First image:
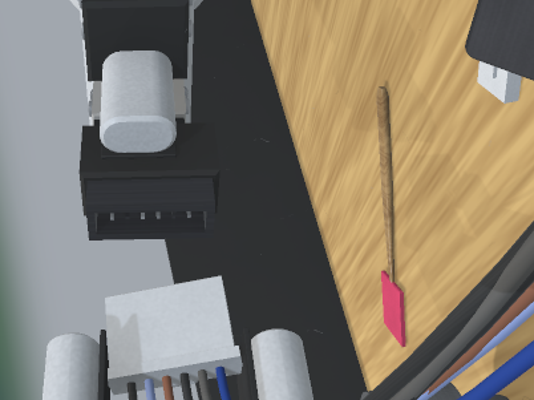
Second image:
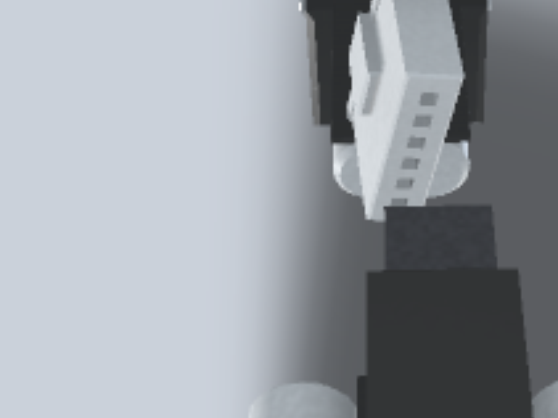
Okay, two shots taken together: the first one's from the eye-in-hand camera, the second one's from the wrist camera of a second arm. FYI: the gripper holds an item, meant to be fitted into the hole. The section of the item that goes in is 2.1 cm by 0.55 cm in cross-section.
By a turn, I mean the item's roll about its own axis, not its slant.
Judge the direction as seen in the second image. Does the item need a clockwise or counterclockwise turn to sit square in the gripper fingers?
Counterclockwise
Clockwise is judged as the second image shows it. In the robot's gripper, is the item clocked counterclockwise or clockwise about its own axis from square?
Clockwise
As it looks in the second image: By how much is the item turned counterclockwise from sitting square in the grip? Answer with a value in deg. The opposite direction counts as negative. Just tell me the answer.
-10.8
